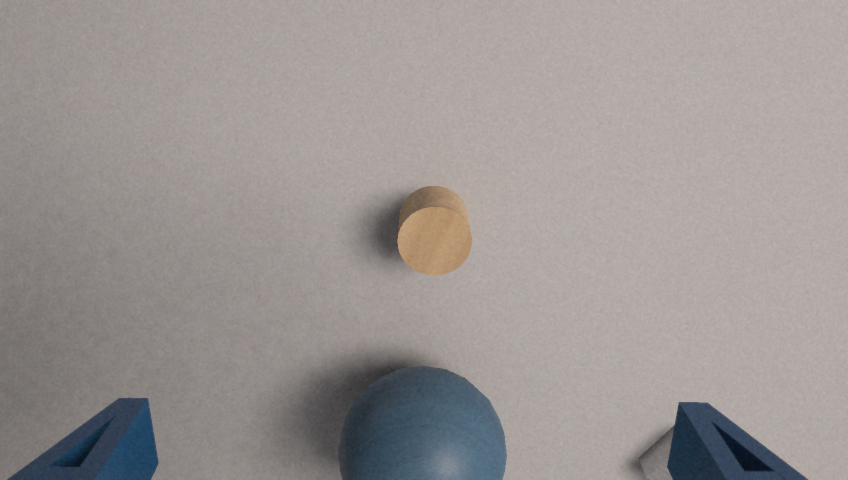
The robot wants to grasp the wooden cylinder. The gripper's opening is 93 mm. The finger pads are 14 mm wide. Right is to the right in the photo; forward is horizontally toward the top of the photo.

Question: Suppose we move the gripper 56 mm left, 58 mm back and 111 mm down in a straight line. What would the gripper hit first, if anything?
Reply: The ball
